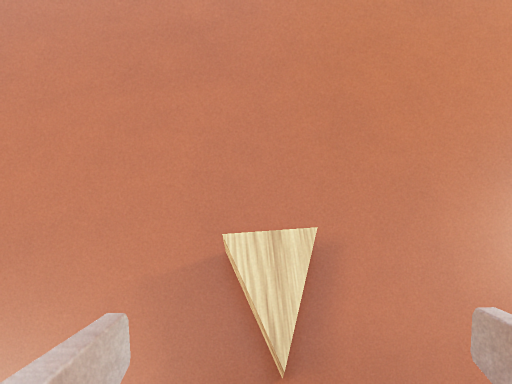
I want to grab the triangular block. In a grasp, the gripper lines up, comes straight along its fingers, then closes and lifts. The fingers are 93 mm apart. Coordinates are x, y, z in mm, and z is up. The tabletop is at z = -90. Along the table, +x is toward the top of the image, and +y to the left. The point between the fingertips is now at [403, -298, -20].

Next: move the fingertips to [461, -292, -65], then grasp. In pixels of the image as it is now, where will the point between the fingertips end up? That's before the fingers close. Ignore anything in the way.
[268, 226]

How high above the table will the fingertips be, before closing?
25 mm

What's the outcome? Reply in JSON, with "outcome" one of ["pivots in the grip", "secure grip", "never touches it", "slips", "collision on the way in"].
{"outcome": "never touches it"}

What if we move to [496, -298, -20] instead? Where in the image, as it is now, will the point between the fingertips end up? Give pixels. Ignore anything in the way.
[284, 100]

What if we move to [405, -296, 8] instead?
[297, 296]

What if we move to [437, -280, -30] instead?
[238, 240]

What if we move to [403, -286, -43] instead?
[256, 351]
